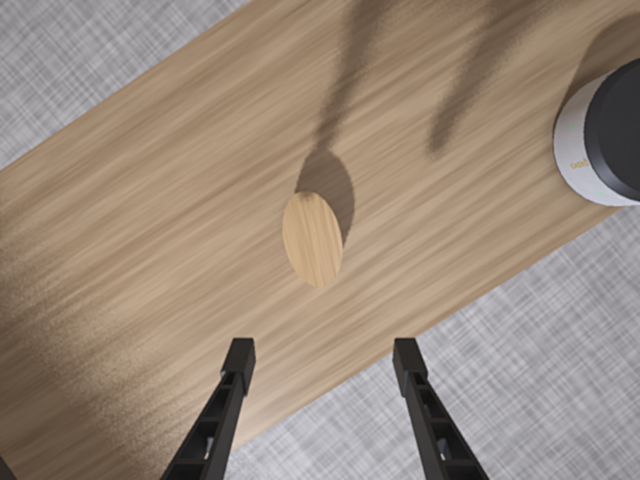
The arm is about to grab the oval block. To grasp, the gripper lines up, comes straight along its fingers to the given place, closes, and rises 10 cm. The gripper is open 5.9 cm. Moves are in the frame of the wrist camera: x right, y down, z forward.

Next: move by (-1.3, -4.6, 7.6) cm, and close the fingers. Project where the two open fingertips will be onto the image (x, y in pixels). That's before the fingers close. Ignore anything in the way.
(257, 241) and (347, 241)

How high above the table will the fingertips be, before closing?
1.0 cm

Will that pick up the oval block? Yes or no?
Yes

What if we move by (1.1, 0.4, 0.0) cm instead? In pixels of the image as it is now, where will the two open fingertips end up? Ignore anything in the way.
(280, 359) and (417, 359)

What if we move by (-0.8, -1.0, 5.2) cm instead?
(259, 304) and (360, 304)

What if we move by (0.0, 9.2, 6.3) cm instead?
(275, 464) and (370, 464)

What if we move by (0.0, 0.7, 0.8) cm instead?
(258, 359) and (388, 359)

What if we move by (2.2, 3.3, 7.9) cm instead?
(311, 360) and (399, 360)

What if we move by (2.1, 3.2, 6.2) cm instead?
(308, 369) and (404, 369)

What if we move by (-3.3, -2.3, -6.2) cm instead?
(69, 339) and (310, 339)

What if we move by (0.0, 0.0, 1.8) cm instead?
(262, 337) and (384, 337)
